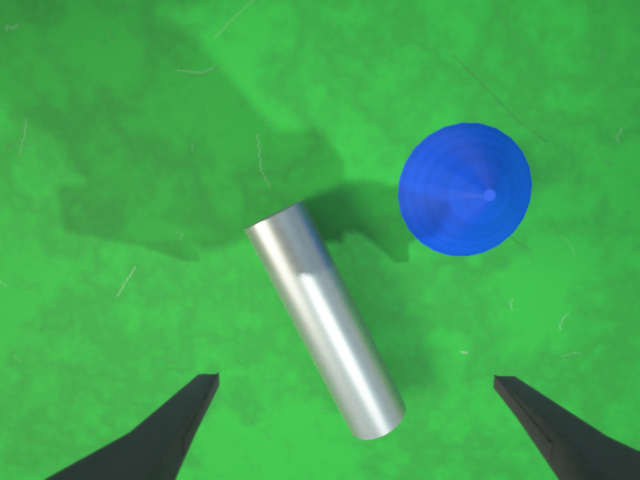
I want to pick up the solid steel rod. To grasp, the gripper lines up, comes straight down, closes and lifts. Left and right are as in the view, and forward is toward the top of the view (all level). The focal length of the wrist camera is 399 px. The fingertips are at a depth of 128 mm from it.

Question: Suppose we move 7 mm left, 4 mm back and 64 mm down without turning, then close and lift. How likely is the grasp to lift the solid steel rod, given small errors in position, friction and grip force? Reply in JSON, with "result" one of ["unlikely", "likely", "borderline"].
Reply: {"result": "borderline"}

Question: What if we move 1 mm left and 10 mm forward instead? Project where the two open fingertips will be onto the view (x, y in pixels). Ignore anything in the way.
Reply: [216, 350] and [494, 352]

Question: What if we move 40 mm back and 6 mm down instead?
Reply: [228, 474] and [477, 477]

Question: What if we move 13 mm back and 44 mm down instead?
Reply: [247, 354] and [448, 355]

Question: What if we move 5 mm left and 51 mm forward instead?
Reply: [193, 223] and [487, 223]

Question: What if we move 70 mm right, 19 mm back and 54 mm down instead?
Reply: [401, 356] and [593, 358]

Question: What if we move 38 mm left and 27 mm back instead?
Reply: [109, 451] and [372, 454]
